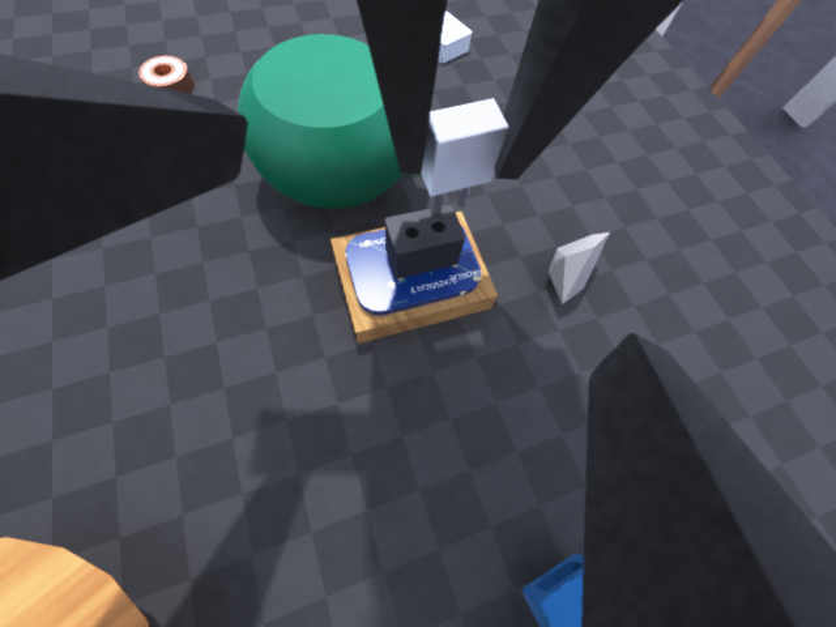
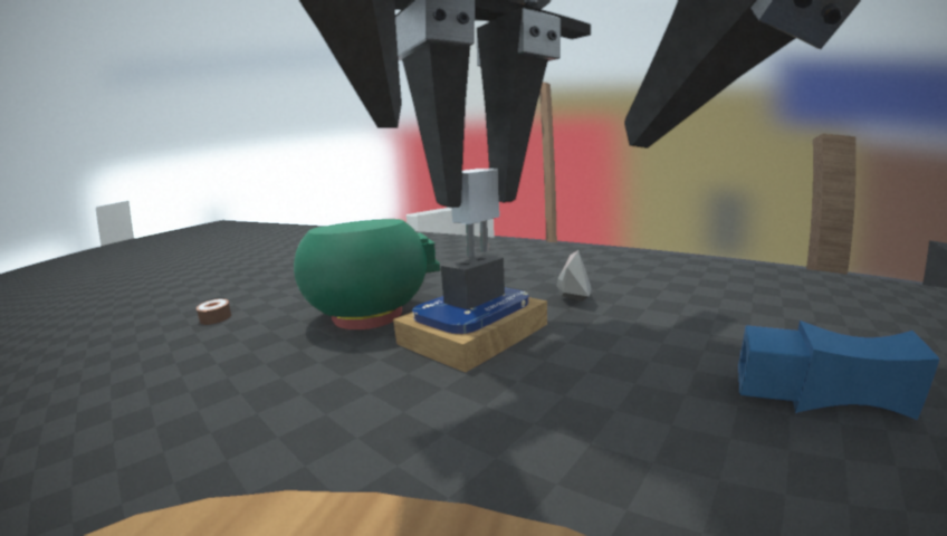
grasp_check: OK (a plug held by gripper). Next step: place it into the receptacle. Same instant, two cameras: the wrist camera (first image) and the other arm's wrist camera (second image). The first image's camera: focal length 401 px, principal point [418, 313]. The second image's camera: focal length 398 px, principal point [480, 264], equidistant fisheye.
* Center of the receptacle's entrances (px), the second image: [472, 261]

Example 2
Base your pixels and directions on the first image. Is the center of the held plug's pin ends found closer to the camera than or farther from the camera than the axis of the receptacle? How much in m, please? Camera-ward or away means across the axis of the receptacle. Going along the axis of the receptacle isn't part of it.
Farther, 0.0089 m

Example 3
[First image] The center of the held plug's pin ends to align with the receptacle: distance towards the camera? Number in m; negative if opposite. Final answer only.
0.0089
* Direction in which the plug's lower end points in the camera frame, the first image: [-0.05, 0.36, 0.93]
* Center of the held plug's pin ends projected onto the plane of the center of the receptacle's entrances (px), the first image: [448, 207]
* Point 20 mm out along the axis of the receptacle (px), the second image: [469, 206]
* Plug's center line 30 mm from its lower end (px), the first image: [465, 126]
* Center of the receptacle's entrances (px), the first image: [425, 228]

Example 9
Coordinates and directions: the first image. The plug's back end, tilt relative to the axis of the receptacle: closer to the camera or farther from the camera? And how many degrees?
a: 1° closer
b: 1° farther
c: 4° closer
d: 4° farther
c

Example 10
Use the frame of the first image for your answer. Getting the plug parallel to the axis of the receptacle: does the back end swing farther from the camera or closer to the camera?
Farther

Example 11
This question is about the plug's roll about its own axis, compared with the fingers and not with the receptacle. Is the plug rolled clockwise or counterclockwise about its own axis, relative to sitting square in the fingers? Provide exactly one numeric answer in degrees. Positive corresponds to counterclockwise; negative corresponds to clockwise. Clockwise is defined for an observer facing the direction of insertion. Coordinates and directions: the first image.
19
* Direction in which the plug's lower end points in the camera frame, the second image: [0.04, 0.95, 0.29]

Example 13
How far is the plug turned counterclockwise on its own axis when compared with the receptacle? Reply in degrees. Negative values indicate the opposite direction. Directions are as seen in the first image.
1
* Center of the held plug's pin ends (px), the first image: [448, 206]
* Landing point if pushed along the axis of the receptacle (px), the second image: [478, 254]

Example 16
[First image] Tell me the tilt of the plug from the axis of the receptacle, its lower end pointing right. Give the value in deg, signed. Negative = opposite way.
1

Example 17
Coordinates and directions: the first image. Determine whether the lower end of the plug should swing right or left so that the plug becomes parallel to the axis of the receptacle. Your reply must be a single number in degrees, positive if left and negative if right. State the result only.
1
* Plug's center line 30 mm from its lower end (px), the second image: [474, 175]
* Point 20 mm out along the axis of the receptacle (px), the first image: [432, 178]
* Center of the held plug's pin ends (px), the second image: [477, 253]

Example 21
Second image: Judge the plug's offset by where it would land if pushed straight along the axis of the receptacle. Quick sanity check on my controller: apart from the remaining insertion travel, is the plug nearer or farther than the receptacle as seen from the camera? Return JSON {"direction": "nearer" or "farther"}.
{"direction": "farther"}
